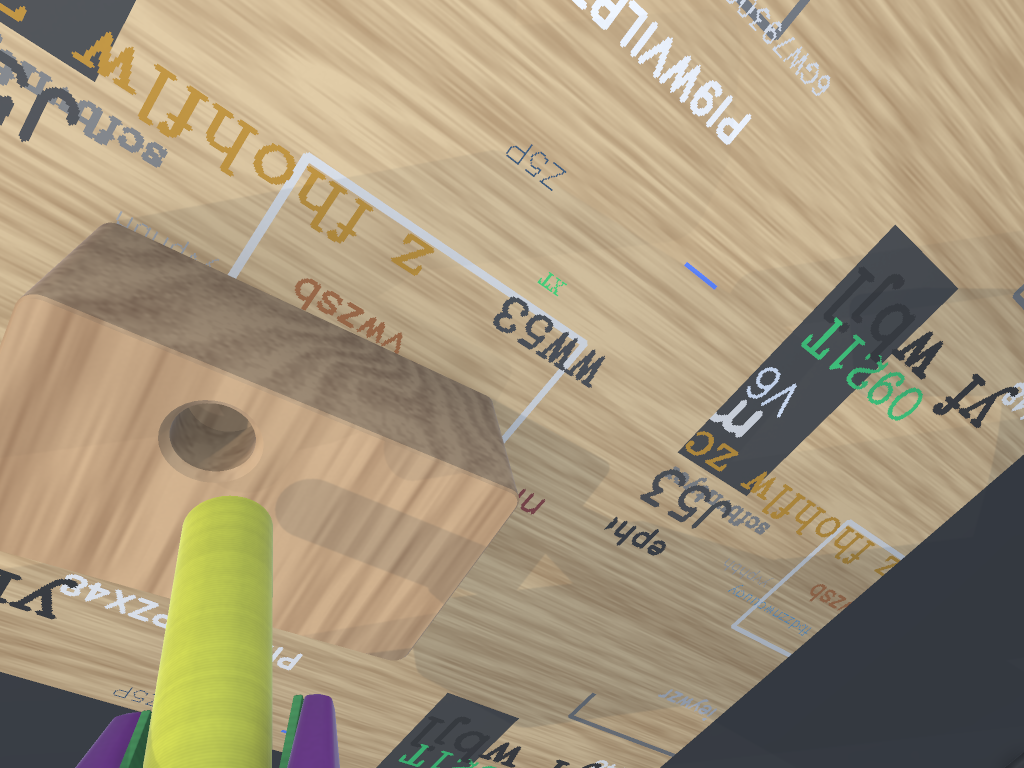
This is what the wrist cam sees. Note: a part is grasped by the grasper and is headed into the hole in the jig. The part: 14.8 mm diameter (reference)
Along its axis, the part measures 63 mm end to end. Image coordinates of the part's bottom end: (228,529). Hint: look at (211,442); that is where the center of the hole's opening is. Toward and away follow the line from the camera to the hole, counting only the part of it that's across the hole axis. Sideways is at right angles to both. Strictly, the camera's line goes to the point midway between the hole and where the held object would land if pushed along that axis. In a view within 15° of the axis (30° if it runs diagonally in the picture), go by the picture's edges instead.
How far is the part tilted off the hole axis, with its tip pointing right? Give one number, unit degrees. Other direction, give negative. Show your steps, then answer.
Tip at (228,529)
30 mm back along its center line: (216,670)
If it were straight, that would be at (190,672)
The difference has a component of 24.6 px right
At about 7.59 px/mm, that's 24.6 / 7.59 = 3.2 mm
Its tail end leans asin(3.2 / 30) = 6° that way, so its tip points left
Answer: -6
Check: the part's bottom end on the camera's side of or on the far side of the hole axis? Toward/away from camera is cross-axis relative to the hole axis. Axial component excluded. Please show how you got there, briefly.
Tip at (228,529), hole at (211,442)
Gap along the axis ≈ 15.0 mm
Pushed straight in, it lands at (242,478)
Its miss has a component of 27.8 px away from the camera
Scale that way ≈ 4.37 px/mm
Offset = 27.8 / 4.37 = 6.4 mm
Answer: far side
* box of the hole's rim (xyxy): [167, 407, 254, 476]
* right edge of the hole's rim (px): (253,452)
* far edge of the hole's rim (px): (202,474)
